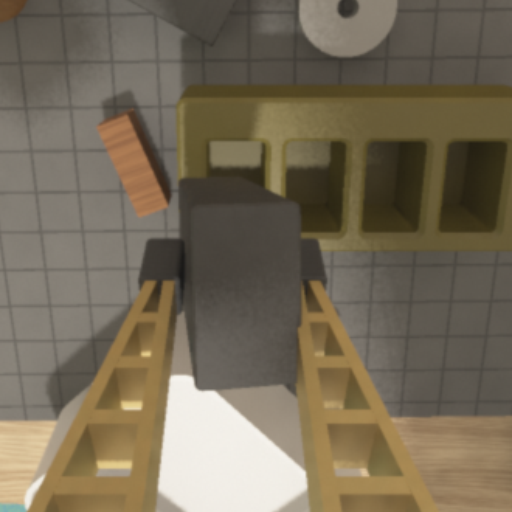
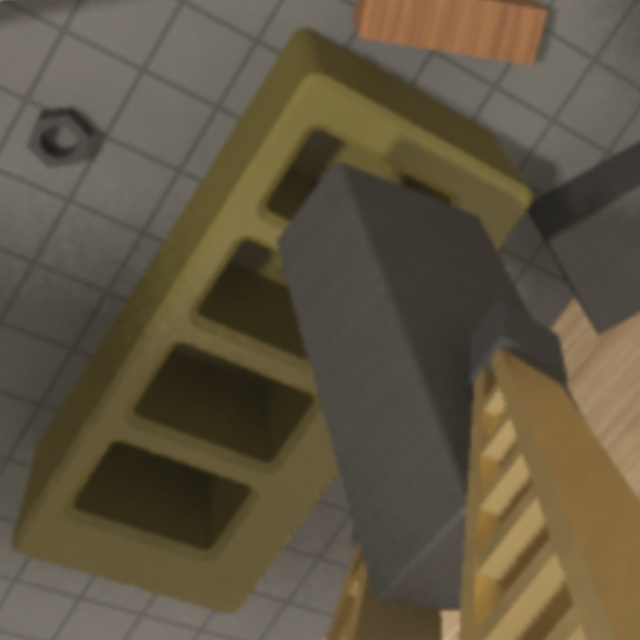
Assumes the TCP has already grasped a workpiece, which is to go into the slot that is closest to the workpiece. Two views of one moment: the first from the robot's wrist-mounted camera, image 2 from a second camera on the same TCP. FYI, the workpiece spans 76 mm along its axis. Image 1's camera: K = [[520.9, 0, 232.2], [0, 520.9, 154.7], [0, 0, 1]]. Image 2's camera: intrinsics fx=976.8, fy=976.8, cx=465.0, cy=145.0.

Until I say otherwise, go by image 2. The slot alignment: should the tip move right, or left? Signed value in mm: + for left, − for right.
2.8

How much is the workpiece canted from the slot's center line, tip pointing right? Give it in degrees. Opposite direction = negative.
-4

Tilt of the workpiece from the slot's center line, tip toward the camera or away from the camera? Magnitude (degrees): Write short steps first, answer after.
If it were straight, the workpiece would be seen about 29° from end-on
It's seen about 45° from end-on
Its rear end leans 45 - 29 = 16° away from the camera, so its tip points toward the camera
=> 16° toward

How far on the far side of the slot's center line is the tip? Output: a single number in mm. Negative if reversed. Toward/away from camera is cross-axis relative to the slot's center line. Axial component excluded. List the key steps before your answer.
Image 2: tip at [381, 228], slot at [361, 207]
Image 1: tip at [211, 231], slot at [235, 190]
Let g be the gap along the axis, d the offset away from image 2's camera, and s the offset to the right in image 2
s ≈ 2.8 mm
In image 2 it looks 5.2 mm out along the axis: 0.46 g + 0.89 d - 0.01 s = 5.2
In image 1 it looks 14.1 mm out along the axis: 0.33 g - 0.67 d - 0.66 s = 14.1
Solving: g = 29.4 mm, d = -9.3 mm
=> -9.3
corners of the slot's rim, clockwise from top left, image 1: [205, 142], [266, 142], [264, 235], [206, 235]
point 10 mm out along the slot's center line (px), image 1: [236, 198]
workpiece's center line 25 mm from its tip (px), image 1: [219, 246]
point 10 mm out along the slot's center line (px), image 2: [367, 227]
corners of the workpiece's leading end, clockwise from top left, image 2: [336, 161], [478, 217], [420, 287], [276, 241]
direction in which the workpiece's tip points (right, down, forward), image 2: [-0.32, -0.59, 0.74]
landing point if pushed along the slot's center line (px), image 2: [363, 169]
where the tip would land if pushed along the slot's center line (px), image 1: [214, 201]

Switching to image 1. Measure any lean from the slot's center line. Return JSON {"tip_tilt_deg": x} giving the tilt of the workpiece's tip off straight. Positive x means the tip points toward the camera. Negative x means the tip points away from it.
{"tip_tilt_deg": -14}

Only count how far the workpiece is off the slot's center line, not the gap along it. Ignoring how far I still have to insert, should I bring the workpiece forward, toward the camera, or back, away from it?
I should bring it forward.

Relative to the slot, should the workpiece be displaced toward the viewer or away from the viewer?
Toward the viewer
